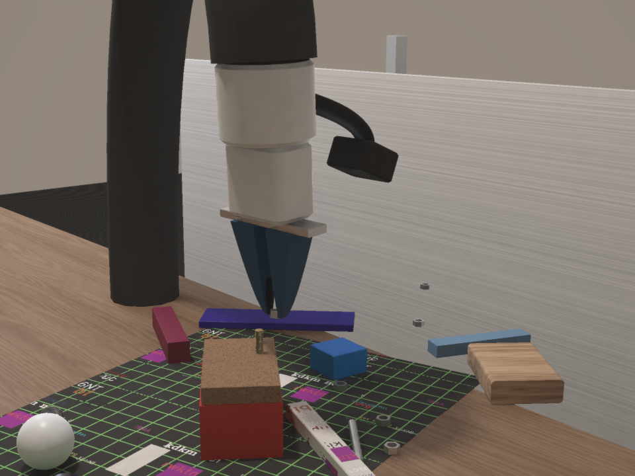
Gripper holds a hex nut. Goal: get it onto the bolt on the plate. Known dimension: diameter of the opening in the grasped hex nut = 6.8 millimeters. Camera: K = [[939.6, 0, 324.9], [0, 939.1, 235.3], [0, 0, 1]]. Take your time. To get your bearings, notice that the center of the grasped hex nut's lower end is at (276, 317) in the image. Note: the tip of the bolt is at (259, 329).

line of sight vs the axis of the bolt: 71 degrees
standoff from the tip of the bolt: 8.9 mm
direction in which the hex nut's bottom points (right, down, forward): [-0.05, 0.98, 0.17]

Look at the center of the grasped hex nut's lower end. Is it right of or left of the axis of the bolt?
right
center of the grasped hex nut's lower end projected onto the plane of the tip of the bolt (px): (276, 328)
